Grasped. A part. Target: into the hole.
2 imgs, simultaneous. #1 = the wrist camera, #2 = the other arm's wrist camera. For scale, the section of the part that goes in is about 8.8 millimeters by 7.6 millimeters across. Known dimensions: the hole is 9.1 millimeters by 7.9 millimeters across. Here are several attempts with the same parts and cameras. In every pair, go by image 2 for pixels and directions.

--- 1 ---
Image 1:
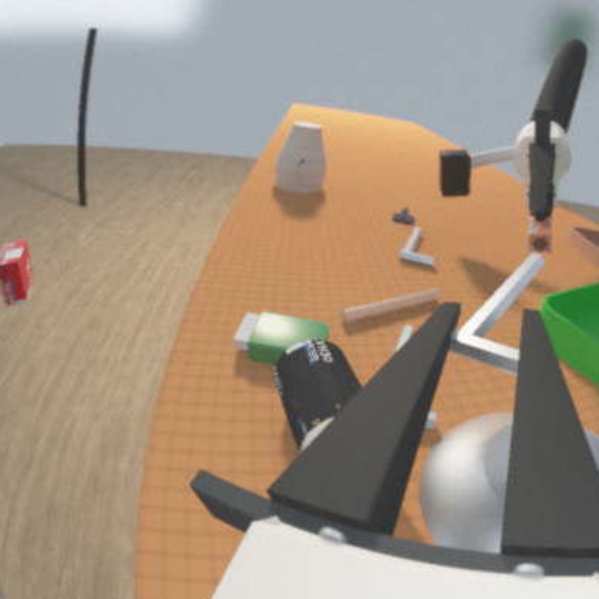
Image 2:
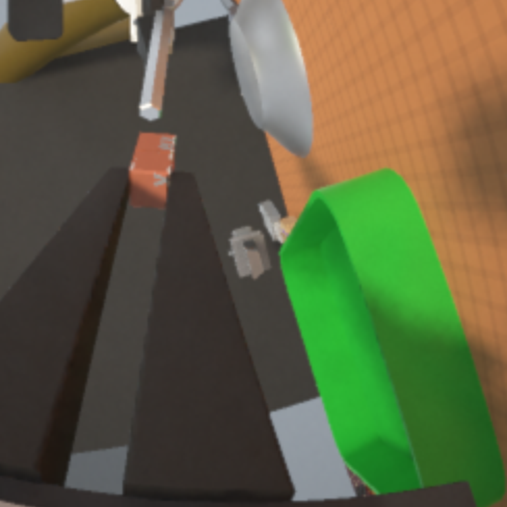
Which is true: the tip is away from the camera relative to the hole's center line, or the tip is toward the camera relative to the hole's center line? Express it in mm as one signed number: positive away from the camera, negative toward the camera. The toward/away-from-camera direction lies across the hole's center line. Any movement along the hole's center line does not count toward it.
0
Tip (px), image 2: (150, 113)

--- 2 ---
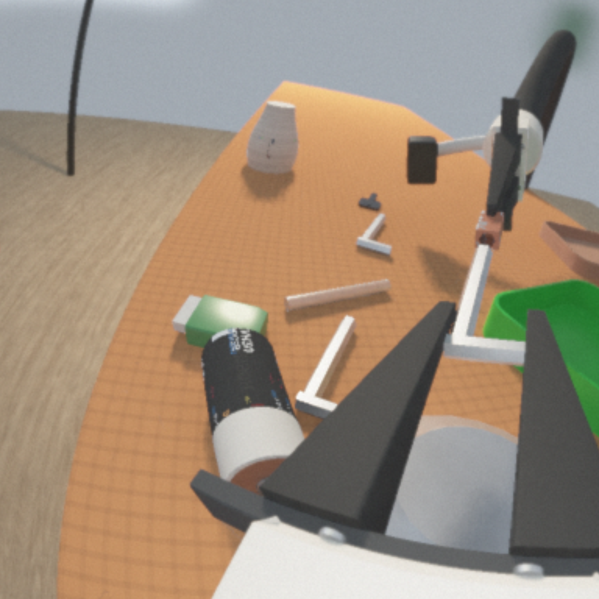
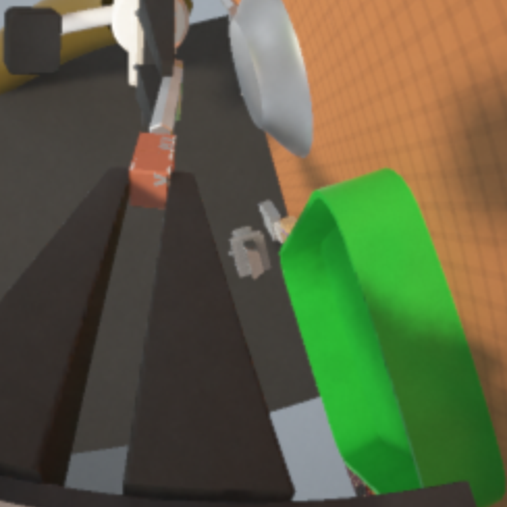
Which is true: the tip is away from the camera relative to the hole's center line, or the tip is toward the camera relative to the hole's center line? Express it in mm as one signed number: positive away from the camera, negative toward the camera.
0
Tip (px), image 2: (160, 135)

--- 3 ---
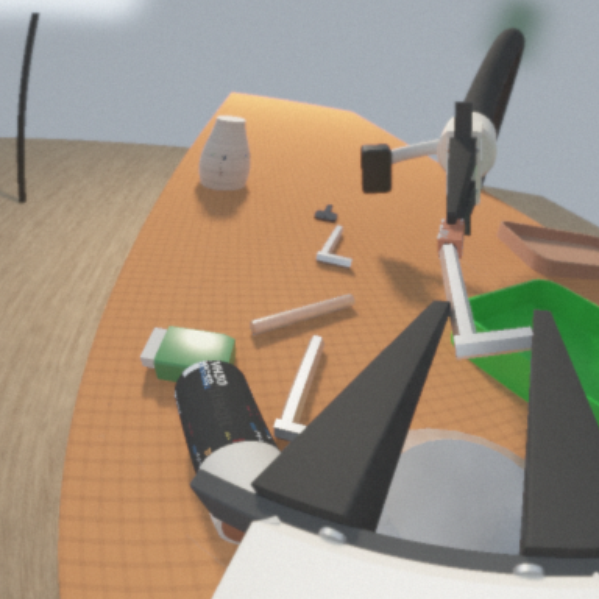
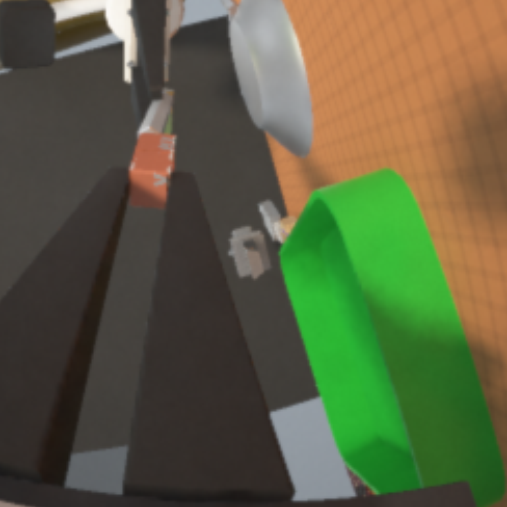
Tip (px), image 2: (149, 139)

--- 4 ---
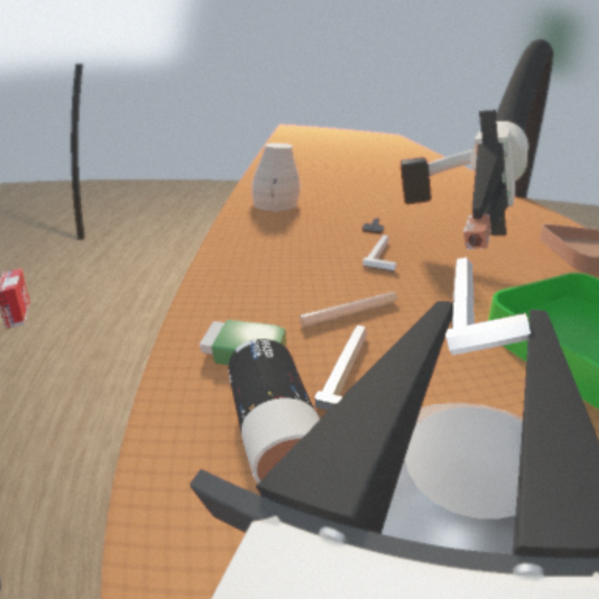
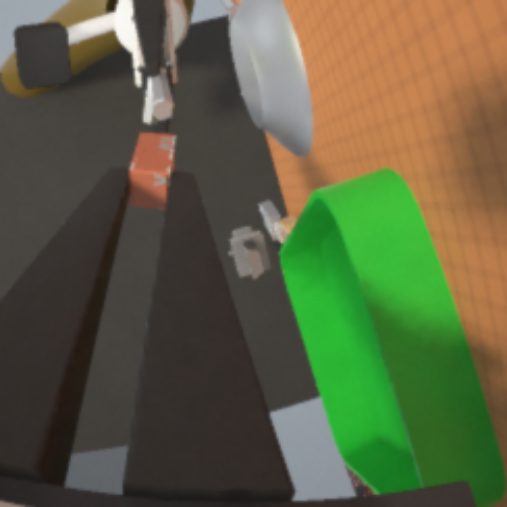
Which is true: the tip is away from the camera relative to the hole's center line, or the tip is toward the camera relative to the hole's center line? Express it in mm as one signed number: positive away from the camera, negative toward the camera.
-2
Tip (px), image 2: (162, 109)
